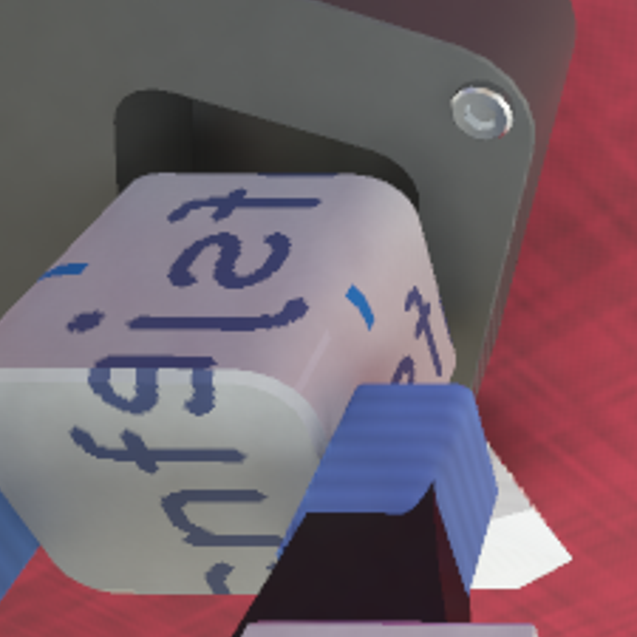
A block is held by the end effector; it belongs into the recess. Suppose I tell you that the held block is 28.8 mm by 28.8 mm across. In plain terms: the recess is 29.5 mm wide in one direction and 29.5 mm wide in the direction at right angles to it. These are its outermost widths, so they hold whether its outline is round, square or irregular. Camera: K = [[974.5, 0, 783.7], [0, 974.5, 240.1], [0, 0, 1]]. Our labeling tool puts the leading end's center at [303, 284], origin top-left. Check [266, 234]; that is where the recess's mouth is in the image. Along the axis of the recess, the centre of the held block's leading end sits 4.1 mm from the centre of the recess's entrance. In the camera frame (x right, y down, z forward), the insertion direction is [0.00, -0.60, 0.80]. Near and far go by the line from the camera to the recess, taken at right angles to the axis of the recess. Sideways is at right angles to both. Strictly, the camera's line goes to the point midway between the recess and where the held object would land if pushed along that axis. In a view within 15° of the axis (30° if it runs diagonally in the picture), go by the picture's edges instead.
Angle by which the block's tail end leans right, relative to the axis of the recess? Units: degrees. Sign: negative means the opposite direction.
0.0

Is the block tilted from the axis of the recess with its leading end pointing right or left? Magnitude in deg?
0.0°

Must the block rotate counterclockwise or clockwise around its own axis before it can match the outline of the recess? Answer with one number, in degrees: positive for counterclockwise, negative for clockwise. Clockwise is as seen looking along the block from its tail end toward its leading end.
-20.0

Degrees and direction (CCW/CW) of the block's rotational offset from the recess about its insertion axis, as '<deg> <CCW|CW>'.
20.0 CCW

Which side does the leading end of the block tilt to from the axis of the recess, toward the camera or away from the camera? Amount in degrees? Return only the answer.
0.0°

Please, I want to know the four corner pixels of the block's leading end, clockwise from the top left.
[122, 175], [403, 177], [457, 377], [218, 375]

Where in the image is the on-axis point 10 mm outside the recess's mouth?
[223, 295]

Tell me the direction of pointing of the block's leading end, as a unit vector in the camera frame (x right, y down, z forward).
[0.00, -0.60, 0.80]

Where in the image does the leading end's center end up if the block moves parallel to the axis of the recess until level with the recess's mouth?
[318, 260]

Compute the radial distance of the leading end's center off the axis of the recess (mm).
6 mm
